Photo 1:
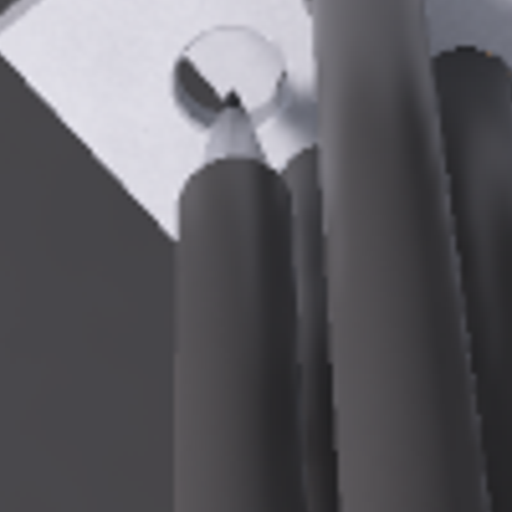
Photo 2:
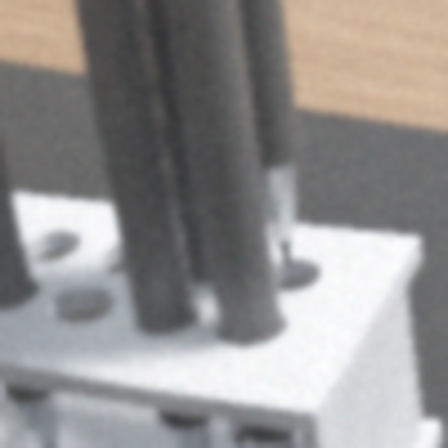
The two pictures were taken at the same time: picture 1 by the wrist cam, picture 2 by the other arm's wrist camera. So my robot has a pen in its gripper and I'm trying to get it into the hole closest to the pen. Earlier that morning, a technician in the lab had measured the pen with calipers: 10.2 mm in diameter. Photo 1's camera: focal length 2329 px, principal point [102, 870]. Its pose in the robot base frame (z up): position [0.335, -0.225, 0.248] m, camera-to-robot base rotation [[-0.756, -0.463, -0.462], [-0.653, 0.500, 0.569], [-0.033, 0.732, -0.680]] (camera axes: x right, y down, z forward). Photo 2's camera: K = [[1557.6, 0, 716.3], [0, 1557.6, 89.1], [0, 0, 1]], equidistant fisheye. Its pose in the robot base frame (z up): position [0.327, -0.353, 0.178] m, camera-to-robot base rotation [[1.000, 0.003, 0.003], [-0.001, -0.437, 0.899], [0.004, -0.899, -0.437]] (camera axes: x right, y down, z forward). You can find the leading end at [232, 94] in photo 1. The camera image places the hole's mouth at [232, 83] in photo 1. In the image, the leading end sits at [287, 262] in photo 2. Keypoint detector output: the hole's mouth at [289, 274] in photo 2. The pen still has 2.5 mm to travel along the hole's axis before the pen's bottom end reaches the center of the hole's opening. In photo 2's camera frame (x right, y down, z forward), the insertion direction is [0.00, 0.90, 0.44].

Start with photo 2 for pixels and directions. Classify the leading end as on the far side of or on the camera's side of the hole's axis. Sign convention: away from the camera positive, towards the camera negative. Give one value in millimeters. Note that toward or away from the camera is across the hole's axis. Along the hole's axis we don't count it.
0
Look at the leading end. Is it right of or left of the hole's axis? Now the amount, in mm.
0 mm
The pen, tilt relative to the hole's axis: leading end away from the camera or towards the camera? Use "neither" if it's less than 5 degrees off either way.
neither
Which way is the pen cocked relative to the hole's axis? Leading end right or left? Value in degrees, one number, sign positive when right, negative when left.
0
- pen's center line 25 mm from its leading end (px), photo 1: [235, 240]
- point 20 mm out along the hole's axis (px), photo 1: [233, 196]
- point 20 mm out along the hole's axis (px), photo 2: [272, 167]
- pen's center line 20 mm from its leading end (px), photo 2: [271, 153]
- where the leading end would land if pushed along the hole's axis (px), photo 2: [289, 275]
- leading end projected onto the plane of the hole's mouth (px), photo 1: [232, 81]
